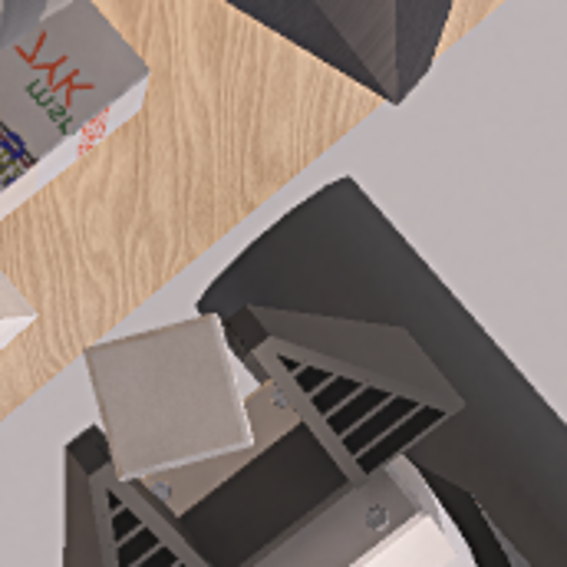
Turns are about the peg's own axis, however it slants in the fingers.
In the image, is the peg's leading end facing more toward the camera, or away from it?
Toward
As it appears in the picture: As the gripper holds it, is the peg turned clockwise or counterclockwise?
Clockwise
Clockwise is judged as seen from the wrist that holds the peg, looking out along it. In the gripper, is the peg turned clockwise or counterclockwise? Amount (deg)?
23 degrees counterclockwise
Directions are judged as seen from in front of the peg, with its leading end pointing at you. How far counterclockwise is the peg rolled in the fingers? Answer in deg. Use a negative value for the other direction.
-23
